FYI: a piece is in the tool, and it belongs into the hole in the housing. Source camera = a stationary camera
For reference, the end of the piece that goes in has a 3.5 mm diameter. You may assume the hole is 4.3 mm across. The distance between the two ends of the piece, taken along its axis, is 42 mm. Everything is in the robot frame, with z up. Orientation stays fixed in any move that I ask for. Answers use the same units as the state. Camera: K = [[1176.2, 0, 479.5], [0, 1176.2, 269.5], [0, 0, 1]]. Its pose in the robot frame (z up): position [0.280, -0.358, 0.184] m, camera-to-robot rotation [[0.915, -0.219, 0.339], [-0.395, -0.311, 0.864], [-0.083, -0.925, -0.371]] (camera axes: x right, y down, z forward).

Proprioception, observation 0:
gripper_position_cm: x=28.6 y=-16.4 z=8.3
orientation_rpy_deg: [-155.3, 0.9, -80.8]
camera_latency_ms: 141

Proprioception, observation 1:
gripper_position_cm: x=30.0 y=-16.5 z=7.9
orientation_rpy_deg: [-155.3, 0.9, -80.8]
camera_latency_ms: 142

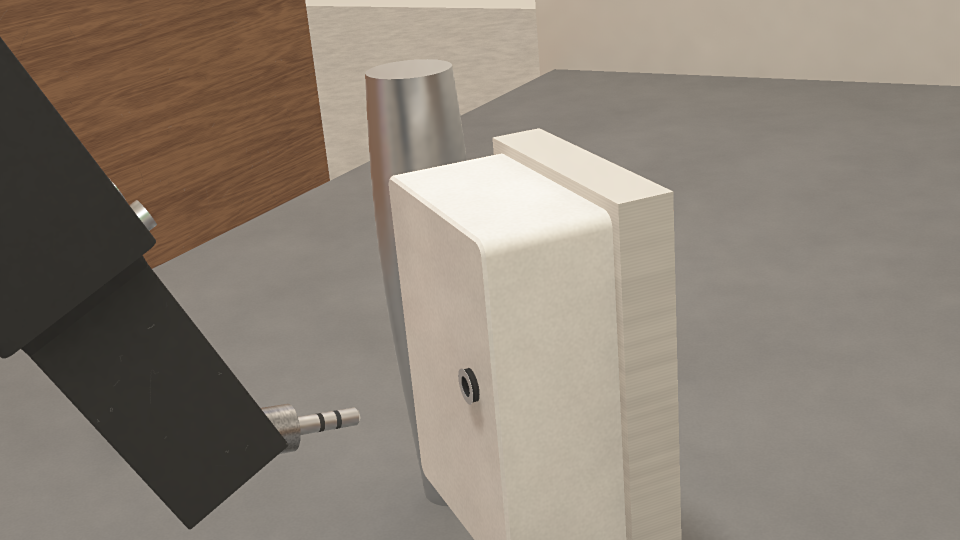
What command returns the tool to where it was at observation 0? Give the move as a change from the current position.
x=-1.4 y=0.1 z=0.4
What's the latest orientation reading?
[-155.3, 0.9, -80.8]
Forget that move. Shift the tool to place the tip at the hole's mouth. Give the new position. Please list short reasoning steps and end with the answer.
Now at x=30.0 y=-16.5 z=7.9
Move by x=2.2 y=-0.2 z=0.1
x: 30.0 + 2.2 = 32.2
y: -16.5 - 0.2 = -16.7
z: 7.9 + 0.1 = 8.0
=> x=32.2 y=-16.7 z=8.0
